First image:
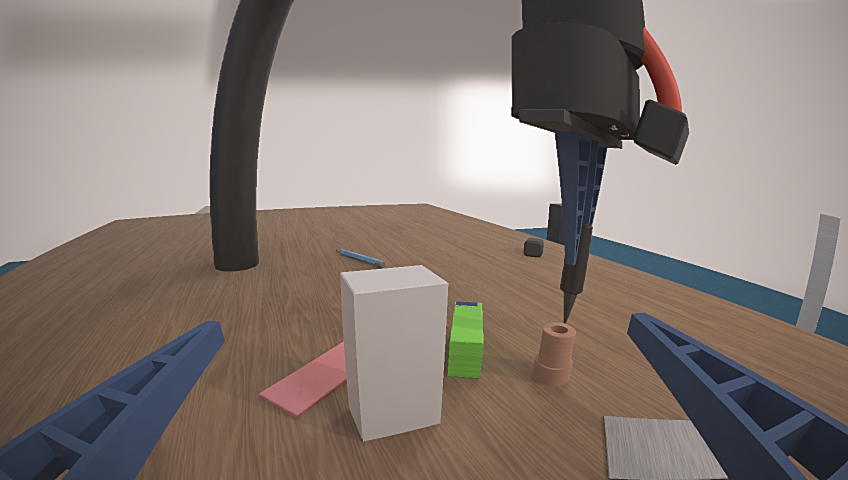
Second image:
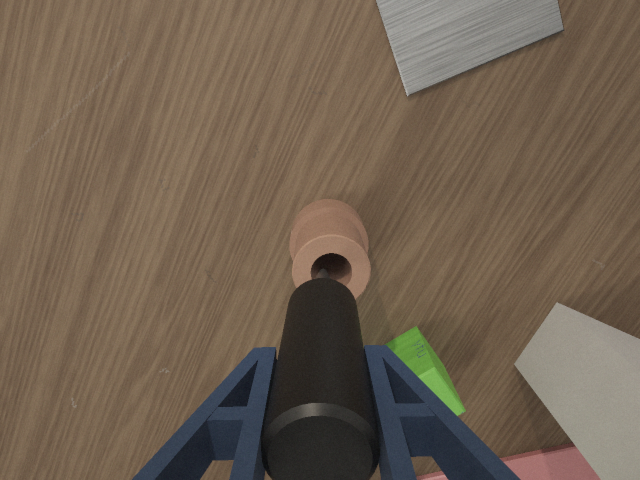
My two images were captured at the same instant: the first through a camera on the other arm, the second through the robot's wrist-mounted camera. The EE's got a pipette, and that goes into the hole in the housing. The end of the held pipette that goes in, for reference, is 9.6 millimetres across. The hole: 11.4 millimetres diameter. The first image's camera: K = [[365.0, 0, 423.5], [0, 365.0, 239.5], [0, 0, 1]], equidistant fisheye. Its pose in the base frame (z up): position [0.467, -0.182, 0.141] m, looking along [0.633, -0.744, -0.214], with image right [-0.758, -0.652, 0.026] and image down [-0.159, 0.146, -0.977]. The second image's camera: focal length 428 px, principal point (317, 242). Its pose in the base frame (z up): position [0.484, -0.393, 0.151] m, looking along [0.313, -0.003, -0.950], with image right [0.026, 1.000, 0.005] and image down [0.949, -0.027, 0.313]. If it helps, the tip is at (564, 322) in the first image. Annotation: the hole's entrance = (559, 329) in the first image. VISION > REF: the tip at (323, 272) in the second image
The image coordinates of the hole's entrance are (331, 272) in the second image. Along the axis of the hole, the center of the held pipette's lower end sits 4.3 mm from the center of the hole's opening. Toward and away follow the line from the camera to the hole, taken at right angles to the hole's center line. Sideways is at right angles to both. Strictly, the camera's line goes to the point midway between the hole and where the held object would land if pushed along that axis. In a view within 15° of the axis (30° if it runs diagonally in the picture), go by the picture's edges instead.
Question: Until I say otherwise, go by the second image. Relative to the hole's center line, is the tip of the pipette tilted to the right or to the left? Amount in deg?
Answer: 1° right
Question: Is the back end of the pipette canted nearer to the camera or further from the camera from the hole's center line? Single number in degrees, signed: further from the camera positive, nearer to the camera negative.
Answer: -1
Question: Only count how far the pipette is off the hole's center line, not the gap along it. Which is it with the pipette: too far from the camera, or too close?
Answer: Too close to the camera, 2 mm.
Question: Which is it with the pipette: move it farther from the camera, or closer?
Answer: Move it farther from the camera, 2 mm.
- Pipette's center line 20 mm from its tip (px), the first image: (570, 293)
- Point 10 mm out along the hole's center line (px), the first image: (562, 315)
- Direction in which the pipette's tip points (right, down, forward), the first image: [-0.06, 0.98, 0.21]
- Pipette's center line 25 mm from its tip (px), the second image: (322, 315)
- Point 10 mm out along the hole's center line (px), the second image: (332, 287)
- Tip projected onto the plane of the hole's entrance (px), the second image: (322, 266)
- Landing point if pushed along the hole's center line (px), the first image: (563, 328)
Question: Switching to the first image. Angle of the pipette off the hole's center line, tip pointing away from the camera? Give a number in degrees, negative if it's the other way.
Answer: -1
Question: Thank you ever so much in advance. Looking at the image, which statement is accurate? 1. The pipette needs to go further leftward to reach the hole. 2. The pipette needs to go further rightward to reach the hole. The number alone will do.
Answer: 1
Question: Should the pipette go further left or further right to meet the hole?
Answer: left
